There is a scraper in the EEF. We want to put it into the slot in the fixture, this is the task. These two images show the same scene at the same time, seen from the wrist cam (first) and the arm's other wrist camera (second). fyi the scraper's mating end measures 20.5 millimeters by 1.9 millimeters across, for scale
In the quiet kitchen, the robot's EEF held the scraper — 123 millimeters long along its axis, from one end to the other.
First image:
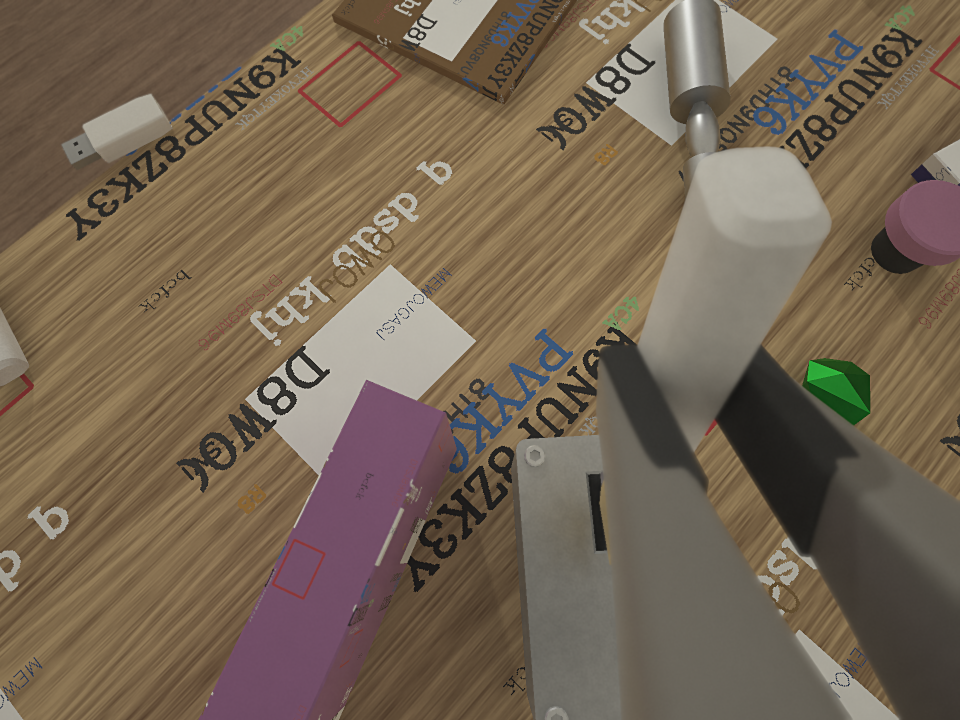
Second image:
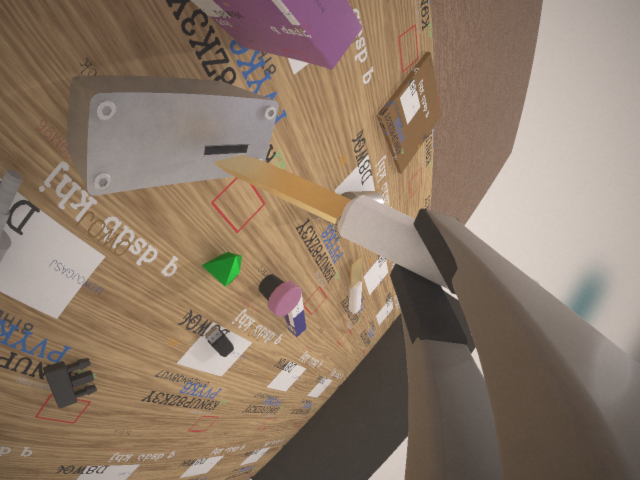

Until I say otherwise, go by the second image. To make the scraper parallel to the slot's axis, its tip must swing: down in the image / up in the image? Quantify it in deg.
up, 7°

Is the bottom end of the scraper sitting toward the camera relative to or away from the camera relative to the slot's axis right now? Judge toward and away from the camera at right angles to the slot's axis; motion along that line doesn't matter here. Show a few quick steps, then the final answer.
Tip at [228, 158], slot at [227, 150]
Gap along the axis ≈ 10.3 mm
Pushed straight in, it lands at [215, 150]
Its miss has a component of 10.9 px toward the camera
Scale that way ≈ 1.83 px/mm
Offset = 10.9 / 1.83 = 6.0 mm
Answer: toward

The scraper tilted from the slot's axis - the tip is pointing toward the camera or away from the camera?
toward
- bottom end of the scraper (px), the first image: [606, 533]
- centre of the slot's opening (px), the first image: [598, 511]
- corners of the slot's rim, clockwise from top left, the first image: [588, 474], [600, 473], [609, 550], [596, 551]
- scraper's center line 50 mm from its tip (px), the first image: [641, 455]
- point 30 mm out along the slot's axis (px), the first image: [618, 503]
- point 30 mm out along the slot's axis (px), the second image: [273, 178]
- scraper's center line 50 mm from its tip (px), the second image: [344, 211]
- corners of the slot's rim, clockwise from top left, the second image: [206, 147], [249, 145], [247, 153], [204, 155]
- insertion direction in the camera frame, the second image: [-0.72, -0.50, 0.48]
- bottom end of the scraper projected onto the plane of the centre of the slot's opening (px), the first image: [599, 534]
